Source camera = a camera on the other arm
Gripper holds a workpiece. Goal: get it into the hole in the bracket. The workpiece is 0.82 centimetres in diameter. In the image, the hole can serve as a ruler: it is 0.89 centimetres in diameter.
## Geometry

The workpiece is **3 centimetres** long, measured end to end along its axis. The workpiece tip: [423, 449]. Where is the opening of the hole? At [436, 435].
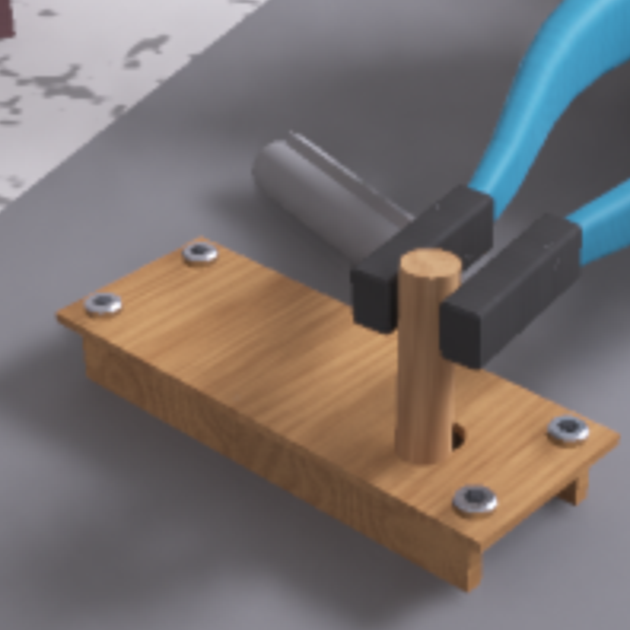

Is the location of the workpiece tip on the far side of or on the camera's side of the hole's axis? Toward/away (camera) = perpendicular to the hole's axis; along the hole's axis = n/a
Camera's side

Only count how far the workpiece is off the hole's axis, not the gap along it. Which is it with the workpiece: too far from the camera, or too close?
Too close to the camera, 4 mm.

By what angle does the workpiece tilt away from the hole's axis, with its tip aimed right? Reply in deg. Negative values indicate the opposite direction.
-1
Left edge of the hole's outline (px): [405, 435]
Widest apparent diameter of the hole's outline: 61 px
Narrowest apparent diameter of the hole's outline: 36 px
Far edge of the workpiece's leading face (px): [423, 434]
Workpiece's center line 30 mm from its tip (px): [430, 265]
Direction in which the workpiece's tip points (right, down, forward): [-0.02, 0.85, 0.53]
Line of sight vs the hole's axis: 53 degrees
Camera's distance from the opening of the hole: 24.5 cm

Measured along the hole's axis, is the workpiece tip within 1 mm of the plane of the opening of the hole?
Yes
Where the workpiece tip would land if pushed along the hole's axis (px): [422, 451]
